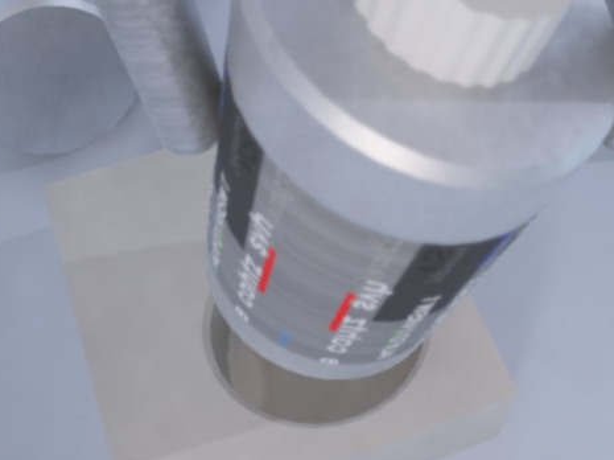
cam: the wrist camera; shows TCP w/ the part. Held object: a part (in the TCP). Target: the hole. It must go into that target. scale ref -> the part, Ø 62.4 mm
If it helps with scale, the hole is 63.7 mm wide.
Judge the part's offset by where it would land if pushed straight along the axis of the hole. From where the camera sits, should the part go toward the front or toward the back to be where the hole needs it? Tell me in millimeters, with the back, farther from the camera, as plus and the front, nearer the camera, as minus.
-2 mm

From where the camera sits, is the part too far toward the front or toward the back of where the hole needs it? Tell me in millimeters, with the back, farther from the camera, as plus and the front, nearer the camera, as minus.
+2 mm

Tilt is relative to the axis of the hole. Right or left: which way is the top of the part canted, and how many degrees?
Right, 16.5 degrees

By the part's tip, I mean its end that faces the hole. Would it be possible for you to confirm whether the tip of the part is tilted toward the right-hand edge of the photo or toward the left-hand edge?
It is tilted toward the left-hand edge.

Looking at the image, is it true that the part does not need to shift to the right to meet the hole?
Yes

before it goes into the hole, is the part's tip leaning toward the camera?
no
